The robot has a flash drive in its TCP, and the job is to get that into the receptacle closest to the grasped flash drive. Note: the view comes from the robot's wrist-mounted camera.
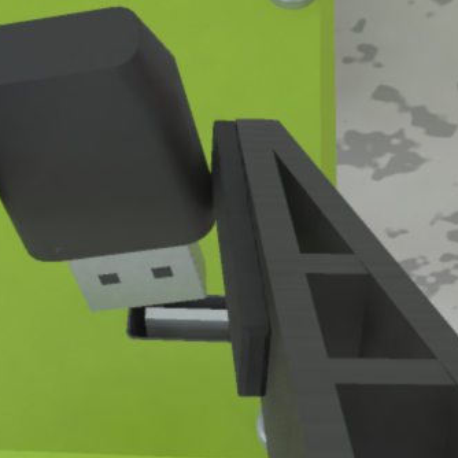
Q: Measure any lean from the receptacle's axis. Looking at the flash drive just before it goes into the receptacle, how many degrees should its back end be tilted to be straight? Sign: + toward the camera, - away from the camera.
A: +2.3°
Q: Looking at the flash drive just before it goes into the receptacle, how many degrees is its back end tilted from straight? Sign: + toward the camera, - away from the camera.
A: -2.3°
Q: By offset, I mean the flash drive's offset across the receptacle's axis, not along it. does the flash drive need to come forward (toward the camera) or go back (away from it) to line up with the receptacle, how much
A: back, 3.4 mm
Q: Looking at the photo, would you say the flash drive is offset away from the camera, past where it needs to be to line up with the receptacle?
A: No
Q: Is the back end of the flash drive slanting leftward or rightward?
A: It slants leftward.
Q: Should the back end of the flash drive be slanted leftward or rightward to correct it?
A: It should be slanted rightward.
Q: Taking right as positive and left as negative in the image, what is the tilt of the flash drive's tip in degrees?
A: 9.0°
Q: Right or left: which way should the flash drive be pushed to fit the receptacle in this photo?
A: It should be pushed to the right.
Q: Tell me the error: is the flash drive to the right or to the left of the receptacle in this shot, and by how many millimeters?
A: To the left, 3.9 millimeters
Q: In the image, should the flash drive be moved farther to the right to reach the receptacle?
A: Yes
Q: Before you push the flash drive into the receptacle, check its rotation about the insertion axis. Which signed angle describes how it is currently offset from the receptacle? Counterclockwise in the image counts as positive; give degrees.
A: +4.3°
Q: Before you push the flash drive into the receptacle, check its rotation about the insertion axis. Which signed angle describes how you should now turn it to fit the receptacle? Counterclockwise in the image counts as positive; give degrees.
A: -4.3°
